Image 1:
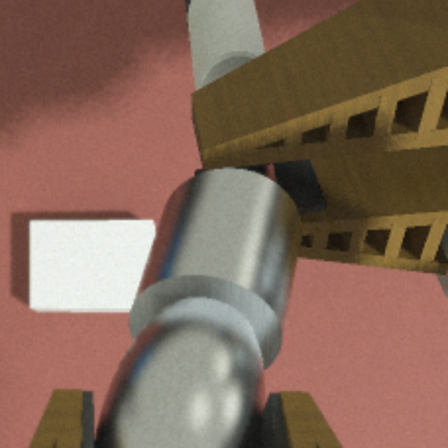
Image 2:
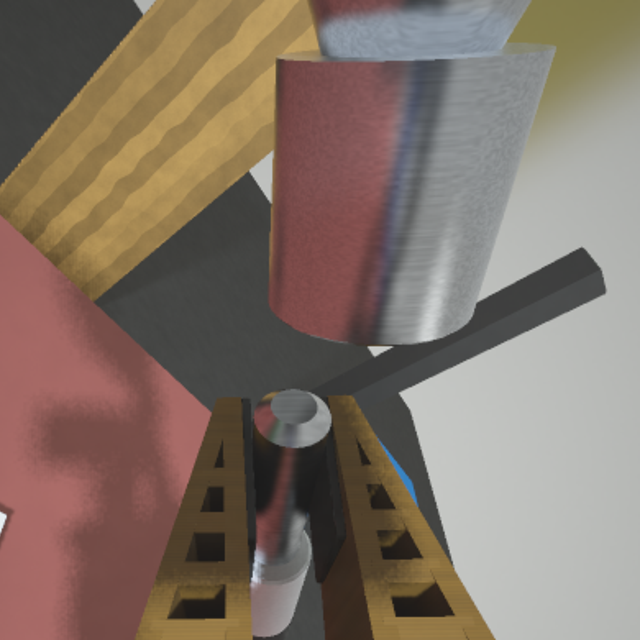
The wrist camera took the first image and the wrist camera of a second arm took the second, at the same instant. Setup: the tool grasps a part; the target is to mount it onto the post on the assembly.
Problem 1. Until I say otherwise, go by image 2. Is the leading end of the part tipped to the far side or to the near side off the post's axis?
near side
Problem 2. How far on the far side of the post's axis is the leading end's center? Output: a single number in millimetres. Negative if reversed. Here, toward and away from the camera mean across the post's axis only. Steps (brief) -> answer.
Image 2: leading end at (366, 301), post at (294, 406)
Image 1: leading end at (229, 232), post at (254, 220)
Let g be the gap along the axis, d the offset away from image 2's camera, and s the offset to the right in image 2
s ≈ 5.6 mm
In image 2 it looks 12.3 mm out along the axis: 0.67 g + 0.74 d - 0.05 s = 12.3
In image 1 it looks 0.7 mm out along the axis: 0.62 g - 0.33 d - 0.71 s = 0.7
Solving: g = 11.2 mm, d = 6.9 mm
Answer: 6.9
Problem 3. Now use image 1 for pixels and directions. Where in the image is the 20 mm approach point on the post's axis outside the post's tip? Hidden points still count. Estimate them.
(267, 305)
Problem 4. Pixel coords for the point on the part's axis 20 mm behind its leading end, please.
(204, 330)
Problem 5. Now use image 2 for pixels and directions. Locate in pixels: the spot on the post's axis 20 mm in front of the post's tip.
(317, 257)
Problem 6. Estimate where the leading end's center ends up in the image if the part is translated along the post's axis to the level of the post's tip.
(347, 375)
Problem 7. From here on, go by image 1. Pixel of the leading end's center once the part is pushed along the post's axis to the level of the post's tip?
(223, 186)
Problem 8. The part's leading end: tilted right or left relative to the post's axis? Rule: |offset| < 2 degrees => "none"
right
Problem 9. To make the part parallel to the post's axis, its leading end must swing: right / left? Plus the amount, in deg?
15 degrees left
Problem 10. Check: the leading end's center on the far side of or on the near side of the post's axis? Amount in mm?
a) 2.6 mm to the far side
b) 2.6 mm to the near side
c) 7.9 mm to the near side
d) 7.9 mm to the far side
c
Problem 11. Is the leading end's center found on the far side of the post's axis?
no
